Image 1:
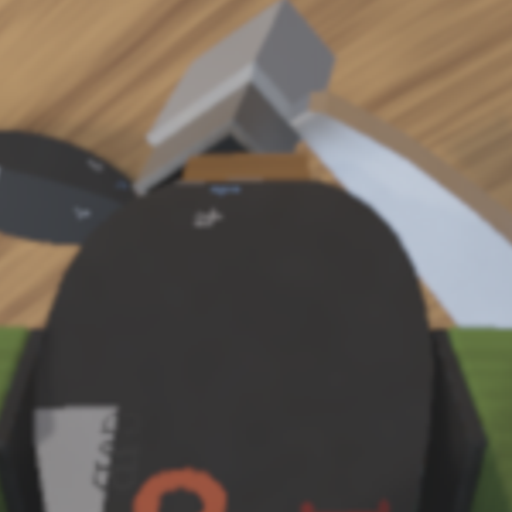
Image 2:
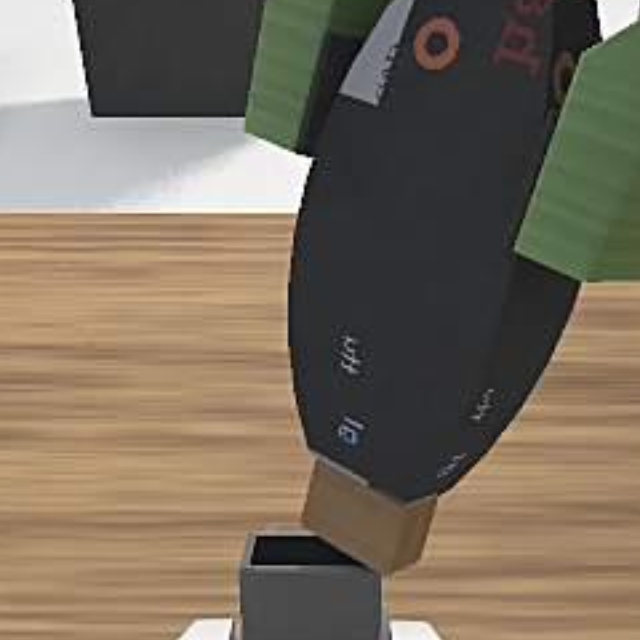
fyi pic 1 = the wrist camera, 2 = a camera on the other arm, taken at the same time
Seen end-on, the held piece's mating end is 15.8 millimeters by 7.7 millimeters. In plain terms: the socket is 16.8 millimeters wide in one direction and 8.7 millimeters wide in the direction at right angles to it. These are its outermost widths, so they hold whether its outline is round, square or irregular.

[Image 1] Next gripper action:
Swing the held piece's rear end 6.6° left and 11.9° to the far side, pivoting on its tip. Turn it 37.6° counterclockwise, as seen from its rear end. Shift the held piece 0.50 cm left and 0.47 cm to the far side. Then slide it straight in.
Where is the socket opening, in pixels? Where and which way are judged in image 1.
(207, 183)
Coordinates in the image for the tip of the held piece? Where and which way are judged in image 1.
(248, 179)
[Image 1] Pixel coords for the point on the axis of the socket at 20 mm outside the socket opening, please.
(169, 272)
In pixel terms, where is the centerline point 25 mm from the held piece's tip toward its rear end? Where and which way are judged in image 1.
(244, 272)
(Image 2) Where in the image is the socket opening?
(312, 550)
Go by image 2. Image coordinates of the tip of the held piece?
(358, 544)
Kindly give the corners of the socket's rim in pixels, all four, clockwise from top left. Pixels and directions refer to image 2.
(256, 535), (371, 536), (371, 566), (249, 565)
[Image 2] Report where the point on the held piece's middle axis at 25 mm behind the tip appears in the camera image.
(403, 380)
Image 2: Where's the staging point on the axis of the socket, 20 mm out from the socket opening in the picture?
(309, 419)
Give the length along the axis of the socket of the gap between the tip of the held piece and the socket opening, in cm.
0.20 cm
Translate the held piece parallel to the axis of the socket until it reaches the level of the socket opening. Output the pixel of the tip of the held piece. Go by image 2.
(358, 557)
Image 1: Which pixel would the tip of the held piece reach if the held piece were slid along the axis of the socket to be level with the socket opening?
(251, 171)
